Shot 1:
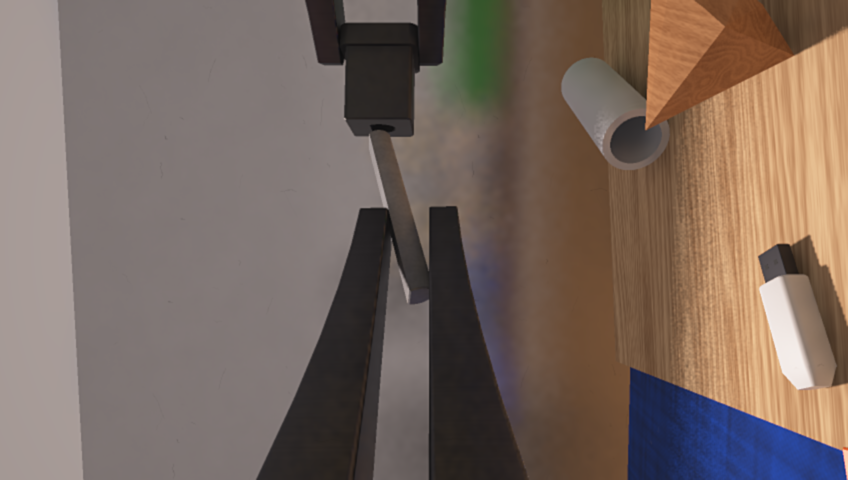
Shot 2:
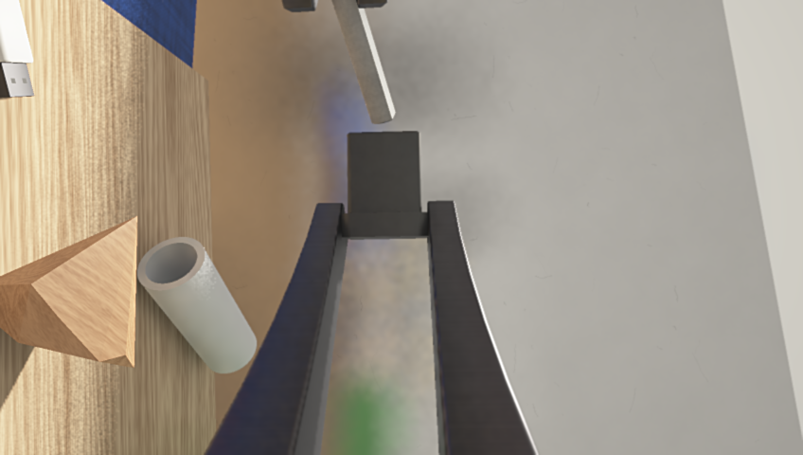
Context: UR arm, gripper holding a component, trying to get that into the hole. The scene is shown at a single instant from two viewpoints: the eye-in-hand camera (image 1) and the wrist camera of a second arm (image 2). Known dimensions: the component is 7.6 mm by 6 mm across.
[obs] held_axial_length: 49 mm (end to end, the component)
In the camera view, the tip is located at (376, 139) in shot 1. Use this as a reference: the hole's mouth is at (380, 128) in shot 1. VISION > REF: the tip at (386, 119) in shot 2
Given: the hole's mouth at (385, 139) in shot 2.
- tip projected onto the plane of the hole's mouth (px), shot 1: (377, 124)
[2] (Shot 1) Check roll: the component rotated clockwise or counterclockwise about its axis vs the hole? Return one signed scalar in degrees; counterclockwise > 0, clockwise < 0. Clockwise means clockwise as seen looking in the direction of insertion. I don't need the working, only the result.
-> -10
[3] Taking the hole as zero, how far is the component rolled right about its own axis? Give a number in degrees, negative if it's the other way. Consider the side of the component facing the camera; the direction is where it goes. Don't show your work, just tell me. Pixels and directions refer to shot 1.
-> 10
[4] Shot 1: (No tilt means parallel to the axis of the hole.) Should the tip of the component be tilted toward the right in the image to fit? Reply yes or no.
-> yes
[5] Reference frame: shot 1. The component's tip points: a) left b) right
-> a
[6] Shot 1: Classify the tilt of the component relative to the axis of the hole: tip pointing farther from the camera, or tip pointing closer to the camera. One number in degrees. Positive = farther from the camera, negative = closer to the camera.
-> 31
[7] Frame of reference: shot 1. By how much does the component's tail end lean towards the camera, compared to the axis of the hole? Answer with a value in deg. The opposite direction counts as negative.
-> 31
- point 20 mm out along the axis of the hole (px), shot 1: (379, 198)
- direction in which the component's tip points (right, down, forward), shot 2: [0.29, 0.86, 0.42]
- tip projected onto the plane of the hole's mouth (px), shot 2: (386, 135)
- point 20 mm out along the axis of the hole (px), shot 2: (383, 64)
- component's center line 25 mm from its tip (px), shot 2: (354, 17)
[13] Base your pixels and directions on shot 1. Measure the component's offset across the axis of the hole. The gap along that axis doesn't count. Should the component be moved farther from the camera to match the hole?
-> Yes
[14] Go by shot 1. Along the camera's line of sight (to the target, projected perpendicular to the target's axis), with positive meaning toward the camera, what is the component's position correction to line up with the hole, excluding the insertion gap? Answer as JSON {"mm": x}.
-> {"mm": -4.1}
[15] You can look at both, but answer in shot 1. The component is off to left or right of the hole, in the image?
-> Left
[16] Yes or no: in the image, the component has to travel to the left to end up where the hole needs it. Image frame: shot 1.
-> No
